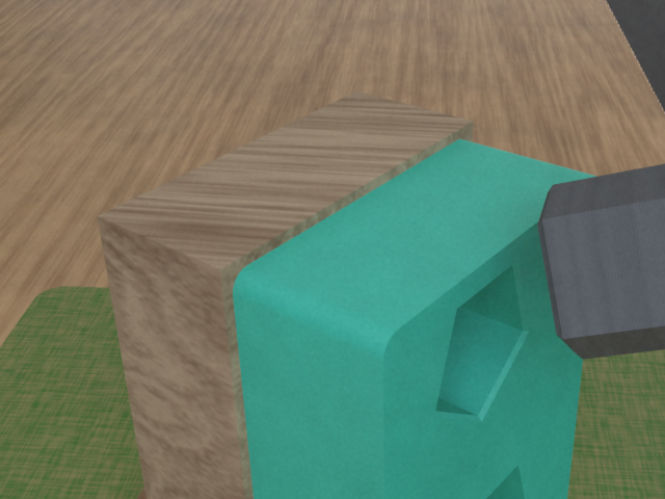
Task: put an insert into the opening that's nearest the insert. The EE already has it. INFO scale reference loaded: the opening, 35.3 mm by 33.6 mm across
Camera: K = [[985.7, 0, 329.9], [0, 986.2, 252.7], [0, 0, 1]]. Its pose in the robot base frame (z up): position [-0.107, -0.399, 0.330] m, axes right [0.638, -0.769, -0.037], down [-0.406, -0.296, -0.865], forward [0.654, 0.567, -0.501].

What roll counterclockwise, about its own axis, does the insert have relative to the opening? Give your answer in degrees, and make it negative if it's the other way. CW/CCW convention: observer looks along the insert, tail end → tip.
-6

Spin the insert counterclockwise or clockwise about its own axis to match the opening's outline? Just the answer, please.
counterclockwise

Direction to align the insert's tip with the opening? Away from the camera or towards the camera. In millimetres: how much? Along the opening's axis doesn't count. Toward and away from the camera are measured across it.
away, 11.3 mm

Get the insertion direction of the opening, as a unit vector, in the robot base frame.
[0.00, 1.00, 0.00]

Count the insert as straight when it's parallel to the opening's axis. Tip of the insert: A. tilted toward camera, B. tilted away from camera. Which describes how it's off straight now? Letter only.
A

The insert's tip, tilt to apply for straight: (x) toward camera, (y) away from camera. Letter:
y

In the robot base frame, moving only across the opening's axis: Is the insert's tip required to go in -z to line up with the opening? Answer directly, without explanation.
yes

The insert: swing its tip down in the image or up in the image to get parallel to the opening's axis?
up

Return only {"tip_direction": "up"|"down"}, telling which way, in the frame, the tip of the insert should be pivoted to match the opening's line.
{"tip_direction": "up"}

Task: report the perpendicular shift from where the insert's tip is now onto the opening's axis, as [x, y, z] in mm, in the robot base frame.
[-2.2, 0.0, -21.9]
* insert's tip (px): (557, 274)
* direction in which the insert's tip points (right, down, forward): [-0.92, 0.16, 0.36]
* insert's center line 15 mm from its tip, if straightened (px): (631, 299)
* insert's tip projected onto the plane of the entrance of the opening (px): (496, 253)
